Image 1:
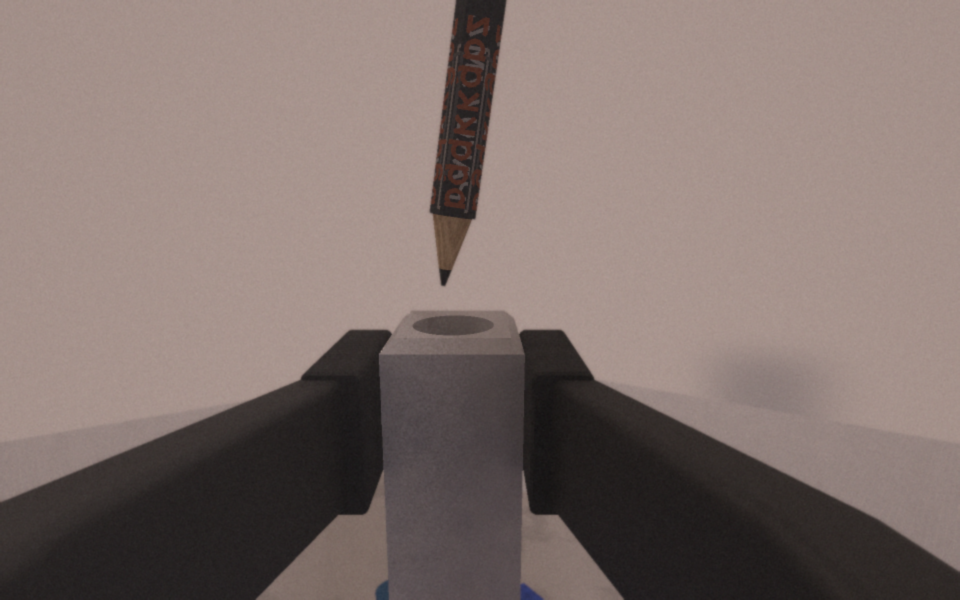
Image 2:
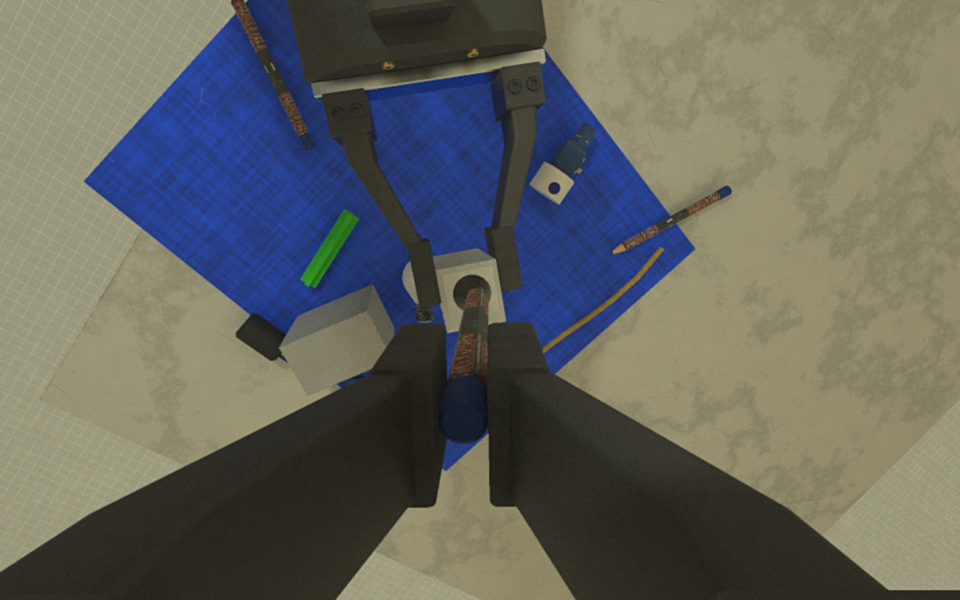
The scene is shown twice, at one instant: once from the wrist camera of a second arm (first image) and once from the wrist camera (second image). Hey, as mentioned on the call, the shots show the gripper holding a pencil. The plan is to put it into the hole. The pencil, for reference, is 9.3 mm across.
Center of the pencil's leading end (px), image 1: (443, 285)
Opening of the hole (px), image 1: (453, 324)
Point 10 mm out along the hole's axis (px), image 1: (452, 278)
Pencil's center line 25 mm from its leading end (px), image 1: (459, 160)
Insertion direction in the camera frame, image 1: [0.00, 0.98, 0.20]
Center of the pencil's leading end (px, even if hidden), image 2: (477, 290)
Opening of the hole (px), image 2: (472, 293)
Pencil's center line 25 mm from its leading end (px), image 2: (476, 303)
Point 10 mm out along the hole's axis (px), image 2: (474, 297)
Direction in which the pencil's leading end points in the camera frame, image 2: [0.02, -0.21, 0.98]
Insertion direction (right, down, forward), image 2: [-0.12, -0.17, 0.98]
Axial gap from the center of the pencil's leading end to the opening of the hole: 8.8 mm
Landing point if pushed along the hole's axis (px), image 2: (475, 287)
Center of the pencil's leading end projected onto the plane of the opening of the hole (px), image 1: (443, 327)
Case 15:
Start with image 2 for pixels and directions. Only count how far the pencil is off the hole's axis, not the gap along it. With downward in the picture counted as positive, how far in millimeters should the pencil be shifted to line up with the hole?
+2.6 mm
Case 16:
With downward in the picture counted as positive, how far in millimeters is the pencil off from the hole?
-2.6 mm
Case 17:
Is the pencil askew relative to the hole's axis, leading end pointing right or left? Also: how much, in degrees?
8.1° right
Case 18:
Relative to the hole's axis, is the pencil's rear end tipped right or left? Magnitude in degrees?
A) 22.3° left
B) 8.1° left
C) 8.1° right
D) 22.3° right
B
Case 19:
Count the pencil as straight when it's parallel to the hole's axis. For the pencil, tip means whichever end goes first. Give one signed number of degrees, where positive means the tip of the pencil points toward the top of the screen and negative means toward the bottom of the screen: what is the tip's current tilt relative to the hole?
2.0
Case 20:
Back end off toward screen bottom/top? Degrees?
Toward screen bottom, 2.0°
